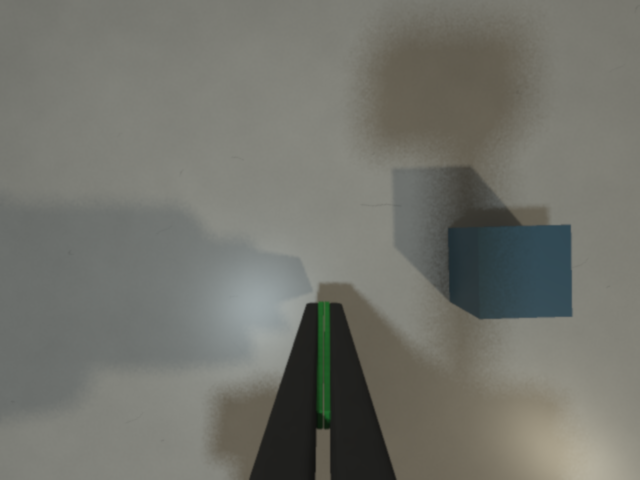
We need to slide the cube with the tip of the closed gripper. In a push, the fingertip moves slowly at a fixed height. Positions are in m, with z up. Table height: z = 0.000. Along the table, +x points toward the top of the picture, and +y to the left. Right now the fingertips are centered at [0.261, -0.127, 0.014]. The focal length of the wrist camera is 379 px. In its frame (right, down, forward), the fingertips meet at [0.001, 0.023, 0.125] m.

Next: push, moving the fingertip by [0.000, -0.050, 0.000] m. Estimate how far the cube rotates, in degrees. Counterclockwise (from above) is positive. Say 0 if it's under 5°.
22

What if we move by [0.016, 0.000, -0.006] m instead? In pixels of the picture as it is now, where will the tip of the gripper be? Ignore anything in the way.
[324, 259]
